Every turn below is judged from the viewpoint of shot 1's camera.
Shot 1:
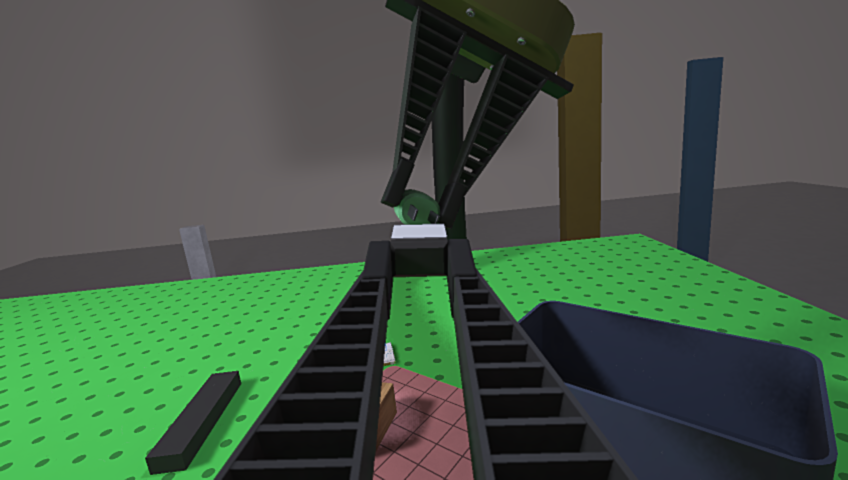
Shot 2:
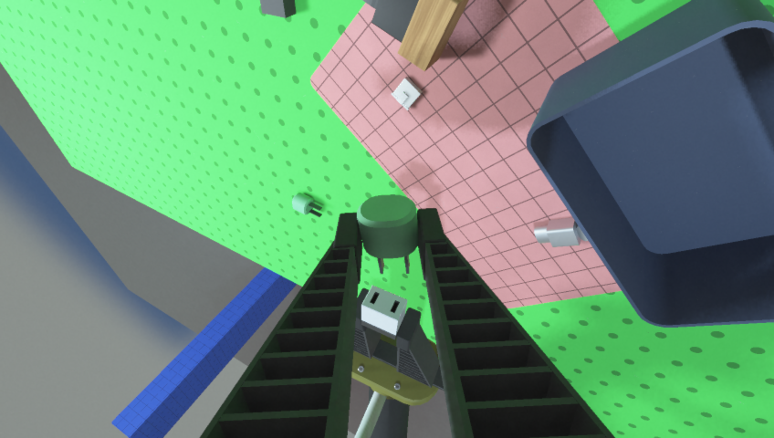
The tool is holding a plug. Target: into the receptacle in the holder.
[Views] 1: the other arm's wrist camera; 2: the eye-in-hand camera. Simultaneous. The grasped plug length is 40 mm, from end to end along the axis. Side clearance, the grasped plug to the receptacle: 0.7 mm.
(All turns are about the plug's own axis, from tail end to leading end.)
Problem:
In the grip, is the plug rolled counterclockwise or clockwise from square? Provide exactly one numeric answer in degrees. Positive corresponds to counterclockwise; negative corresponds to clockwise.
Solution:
6
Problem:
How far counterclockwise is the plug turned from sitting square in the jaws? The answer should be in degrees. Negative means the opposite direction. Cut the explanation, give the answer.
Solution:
6
